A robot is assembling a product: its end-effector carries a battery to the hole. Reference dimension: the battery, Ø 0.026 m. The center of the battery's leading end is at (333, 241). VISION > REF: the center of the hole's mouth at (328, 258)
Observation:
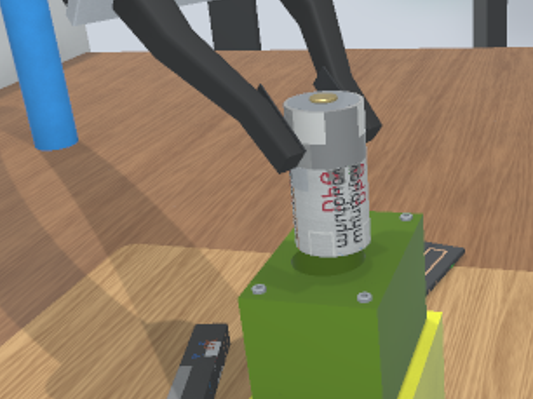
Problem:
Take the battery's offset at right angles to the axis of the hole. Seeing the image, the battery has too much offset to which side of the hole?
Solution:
The right

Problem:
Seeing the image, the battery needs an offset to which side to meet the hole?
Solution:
The left

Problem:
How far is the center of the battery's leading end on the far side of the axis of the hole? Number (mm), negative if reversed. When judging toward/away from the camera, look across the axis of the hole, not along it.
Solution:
-3.3

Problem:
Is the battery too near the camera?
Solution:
Yes

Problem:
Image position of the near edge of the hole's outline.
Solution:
(329, 275)

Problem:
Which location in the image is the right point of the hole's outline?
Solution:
(365, 255)

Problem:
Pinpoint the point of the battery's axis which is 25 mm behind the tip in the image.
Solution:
(328, 173)

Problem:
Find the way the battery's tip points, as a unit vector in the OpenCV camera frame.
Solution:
[0.05, 0.91, 0.41]

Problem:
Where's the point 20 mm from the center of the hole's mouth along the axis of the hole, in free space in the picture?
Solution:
(323, 206)

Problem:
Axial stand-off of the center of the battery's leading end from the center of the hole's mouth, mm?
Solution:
8.0 mm

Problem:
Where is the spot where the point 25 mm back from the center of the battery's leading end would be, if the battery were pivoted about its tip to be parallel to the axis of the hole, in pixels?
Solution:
(327, 173)

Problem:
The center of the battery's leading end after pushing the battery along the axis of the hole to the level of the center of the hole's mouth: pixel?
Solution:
(335, 262)

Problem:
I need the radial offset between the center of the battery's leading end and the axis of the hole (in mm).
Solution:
4.0 mm
